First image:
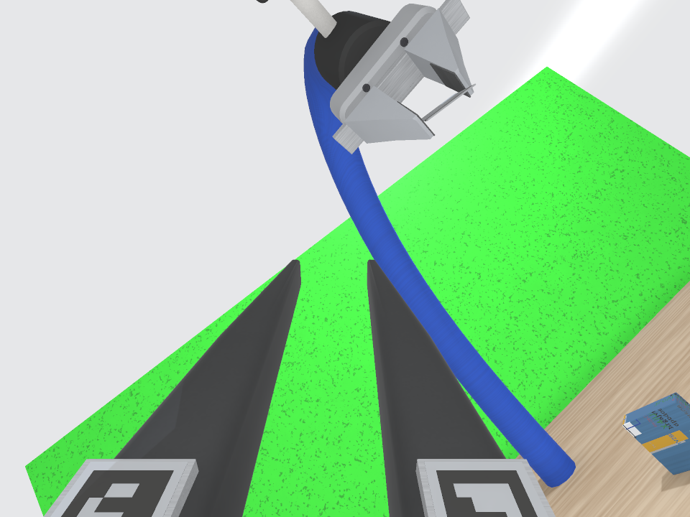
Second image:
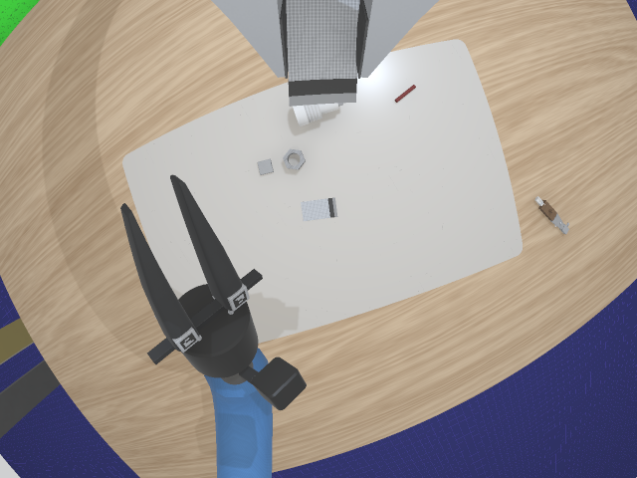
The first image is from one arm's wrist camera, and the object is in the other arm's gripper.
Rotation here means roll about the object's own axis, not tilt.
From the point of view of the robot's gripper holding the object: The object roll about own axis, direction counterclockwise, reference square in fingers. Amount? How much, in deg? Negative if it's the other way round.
12
